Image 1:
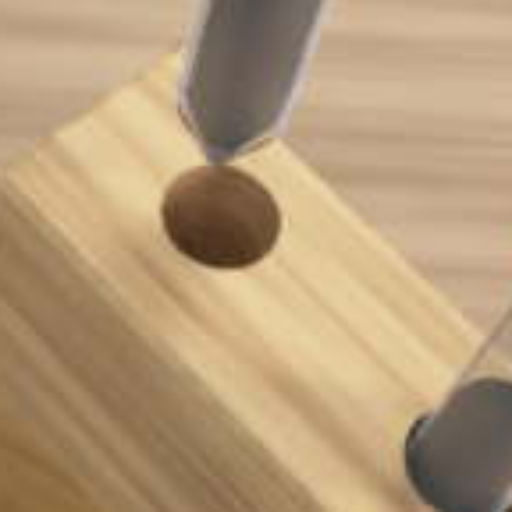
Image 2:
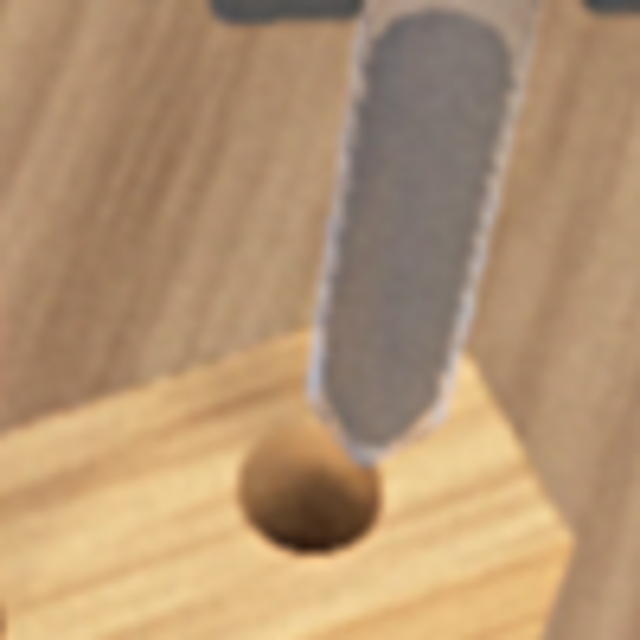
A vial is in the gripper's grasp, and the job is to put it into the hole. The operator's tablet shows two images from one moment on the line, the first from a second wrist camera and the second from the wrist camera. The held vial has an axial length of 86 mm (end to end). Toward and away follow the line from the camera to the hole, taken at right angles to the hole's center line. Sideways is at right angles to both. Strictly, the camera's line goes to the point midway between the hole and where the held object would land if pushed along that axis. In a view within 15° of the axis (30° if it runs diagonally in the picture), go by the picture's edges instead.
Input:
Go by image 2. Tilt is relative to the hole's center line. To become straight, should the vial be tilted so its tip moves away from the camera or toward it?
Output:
It should be tilted so its tip moves away from the camera.
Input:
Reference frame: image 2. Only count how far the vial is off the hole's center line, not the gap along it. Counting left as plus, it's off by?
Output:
-4 mm
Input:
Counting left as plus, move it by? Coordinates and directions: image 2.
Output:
4 mm
